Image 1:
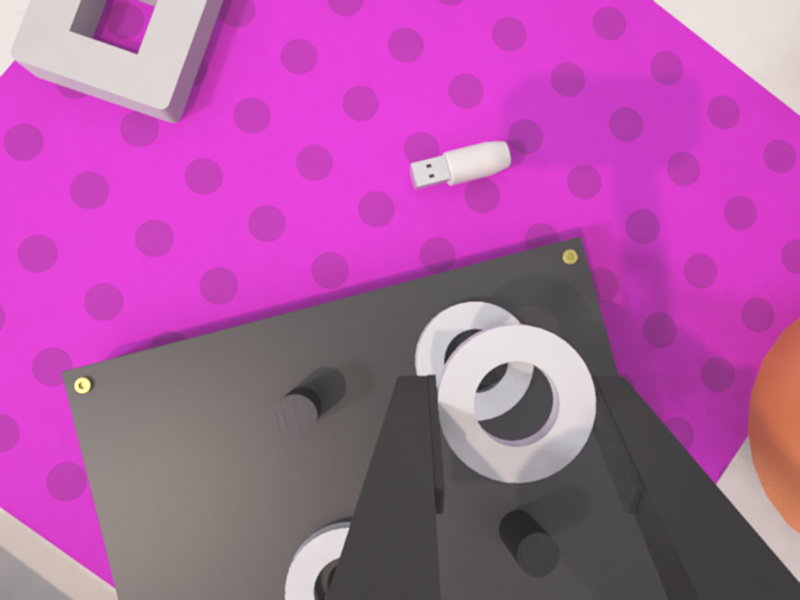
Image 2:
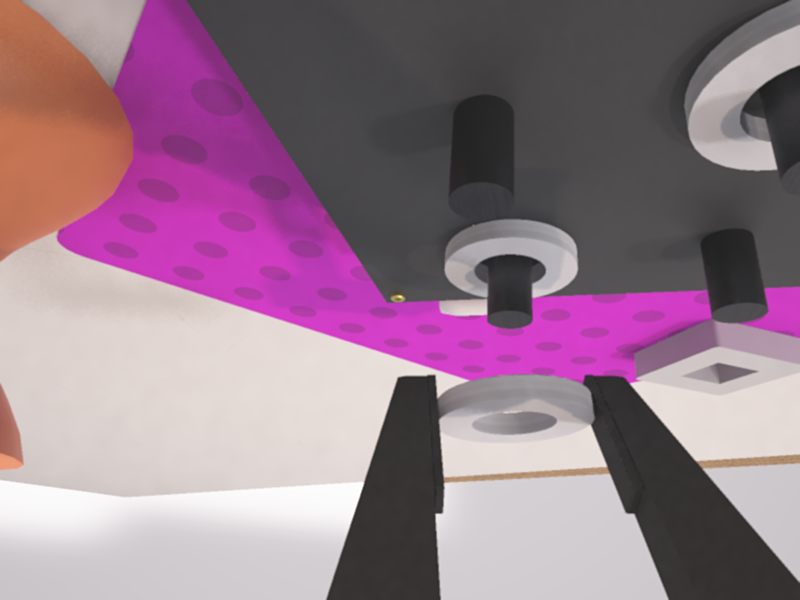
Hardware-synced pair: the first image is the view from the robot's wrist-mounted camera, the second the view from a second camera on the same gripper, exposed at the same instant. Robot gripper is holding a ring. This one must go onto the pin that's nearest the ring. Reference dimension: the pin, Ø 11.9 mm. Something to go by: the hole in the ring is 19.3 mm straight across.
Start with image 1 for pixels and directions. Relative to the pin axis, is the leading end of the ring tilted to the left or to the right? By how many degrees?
right, 5°
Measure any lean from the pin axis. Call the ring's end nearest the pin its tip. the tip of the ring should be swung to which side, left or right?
left
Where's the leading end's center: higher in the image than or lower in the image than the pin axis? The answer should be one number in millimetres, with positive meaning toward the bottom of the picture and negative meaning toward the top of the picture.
7.0
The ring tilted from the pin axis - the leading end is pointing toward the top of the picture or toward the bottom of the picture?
up
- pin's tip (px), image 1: [486, 363]
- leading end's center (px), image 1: [512, 399]
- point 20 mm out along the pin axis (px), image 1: [505, 368]
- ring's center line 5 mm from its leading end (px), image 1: [516, 403]
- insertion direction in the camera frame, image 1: [-0.08, 0.05, 1.00]
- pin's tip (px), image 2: [509, 320]
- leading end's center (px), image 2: [511, 400]
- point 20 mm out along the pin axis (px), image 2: [509, 394]
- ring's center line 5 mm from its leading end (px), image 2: [513, 421]
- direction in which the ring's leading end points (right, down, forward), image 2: [0.00, -0.88, 0.47]
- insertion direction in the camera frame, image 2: [0.08, -0.91, 0.42]
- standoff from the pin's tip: 23.4 mm
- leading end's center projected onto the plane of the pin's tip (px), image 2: [512, 309]
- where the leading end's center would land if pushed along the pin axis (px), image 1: [489, 389]
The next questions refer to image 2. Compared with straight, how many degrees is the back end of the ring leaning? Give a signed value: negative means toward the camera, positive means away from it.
-2°
